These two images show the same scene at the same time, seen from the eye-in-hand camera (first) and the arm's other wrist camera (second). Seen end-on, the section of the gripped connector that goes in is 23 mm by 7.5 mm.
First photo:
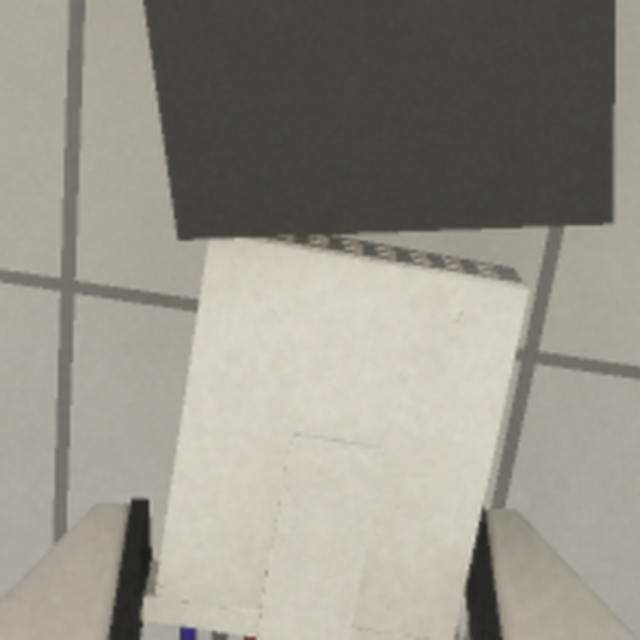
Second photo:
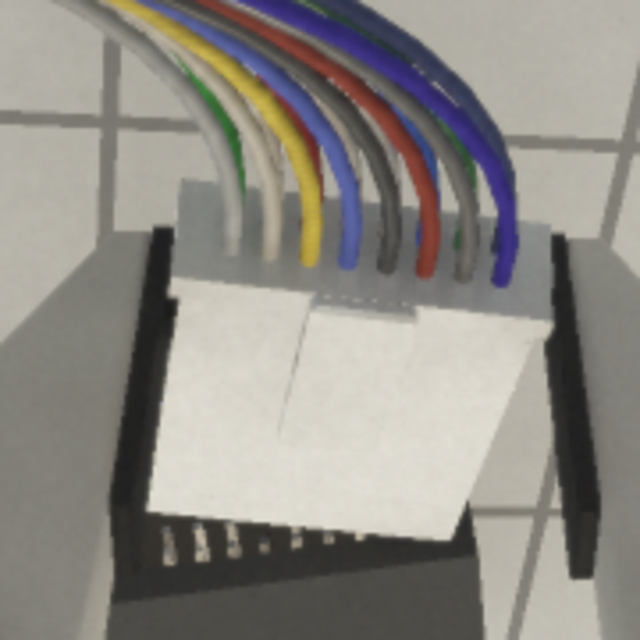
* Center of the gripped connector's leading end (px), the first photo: [369, 249]
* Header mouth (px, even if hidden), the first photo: [398, 192]
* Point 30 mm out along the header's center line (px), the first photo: [420, 538]
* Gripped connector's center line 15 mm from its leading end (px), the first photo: [333, 444]
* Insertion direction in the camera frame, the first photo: [-0.07, -0.83, -0.55]
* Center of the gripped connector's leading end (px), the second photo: [301, 485]
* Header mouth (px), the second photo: [276, 513]
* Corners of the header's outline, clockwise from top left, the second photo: [125, 496], [420, 458], [431, 530], [125, 570]
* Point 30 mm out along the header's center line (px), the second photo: [224, 204]
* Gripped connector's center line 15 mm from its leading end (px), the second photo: [331, 377]
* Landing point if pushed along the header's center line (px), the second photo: [306, 520]
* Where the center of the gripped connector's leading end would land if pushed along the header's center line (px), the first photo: [365, 199]
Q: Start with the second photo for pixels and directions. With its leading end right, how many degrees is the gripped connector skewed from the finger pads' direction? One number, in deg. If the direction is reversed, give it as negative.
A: -8.9
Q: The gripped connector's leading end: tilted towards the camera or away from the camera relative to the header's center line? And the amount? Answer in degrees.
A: 16.8° away
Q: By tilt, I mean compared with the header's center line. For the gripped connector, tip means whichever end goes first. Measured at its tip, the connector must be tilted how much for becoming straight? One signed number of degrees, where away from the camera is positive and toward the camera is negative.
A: -16.8°
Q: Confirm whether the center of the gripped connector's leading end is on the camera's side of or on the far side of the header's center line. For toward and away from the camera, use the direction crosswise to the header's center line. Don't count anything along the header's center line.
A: Camera's side
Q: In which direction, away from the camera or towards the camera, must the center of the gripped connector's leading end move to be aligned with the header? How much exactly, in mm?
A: 1.3 mm away
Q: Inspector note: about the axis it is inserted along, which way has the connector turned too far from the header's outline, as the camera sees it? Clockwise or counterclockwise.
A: clockwise
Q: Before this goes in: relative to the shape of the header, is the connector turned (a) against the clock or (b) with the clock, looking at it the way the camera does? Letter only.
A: b
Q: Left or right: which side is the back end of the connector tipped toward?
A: Right
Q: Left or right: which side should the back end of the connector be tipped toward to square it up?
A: Left
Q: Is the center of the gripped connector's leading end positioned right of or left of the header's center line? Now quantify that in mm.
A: 2.2 mm right
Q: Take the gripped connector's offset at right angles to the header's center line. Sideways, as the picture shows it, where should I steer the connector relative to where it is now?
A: Further left
